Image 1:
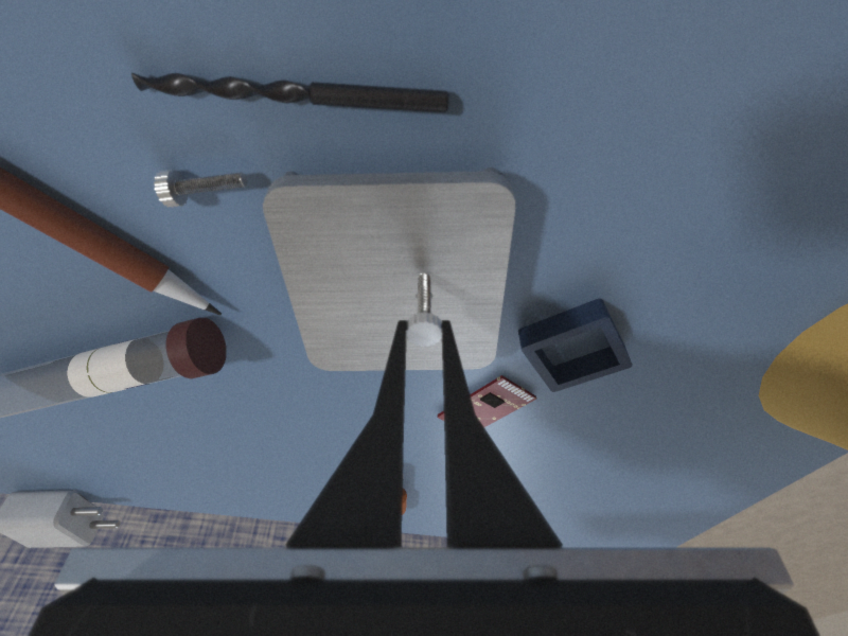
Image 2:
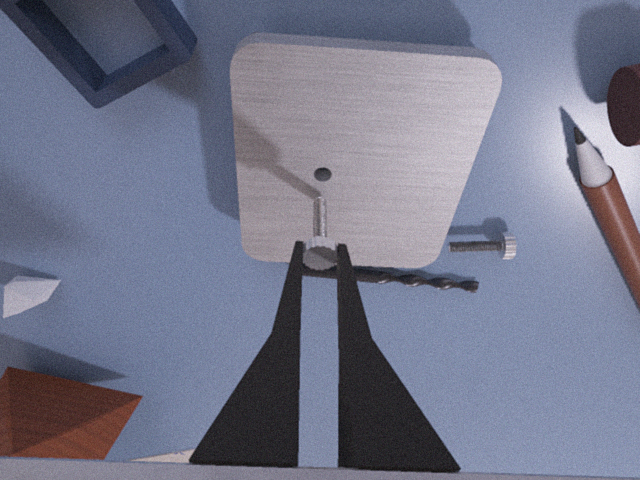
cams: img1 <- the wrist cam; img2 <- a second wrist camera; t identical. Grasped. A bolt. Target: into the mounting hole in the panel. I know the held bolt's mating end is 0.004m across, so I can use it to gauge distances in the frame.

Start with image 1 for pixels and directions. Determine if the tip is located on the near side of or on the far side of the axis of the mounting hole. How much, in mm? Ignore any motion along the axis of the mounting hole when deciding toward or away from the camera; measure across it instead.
9 mm to the near side
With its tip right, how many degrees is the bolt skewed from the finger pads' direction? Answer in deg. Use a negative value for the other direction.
0
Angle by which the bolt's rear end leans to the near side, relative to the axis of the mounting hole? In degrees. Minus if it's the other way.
0
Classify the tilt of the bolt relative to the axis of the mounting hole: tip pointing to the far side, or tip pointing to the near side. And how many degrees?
0°
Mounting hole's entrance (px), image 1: (424, 296)
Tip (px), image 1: (424, 277)
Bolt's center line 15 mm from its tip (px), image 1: (424, 314)
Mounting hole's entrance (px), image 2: (322, 174)
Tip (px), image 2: (320, 201)
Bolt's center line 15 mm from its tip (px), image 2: (319, 238)
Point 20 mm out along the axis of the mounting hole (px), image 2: (323, 223)
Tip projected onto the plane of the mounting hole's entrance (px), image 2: (320, 198)
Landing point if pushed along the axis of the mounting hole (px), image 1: (424, 274)
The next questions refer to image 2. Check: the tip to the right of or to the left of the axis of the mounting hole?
Left
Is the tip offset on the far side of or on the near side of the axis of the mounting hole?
Far side
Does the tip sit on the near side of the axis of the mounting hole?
No
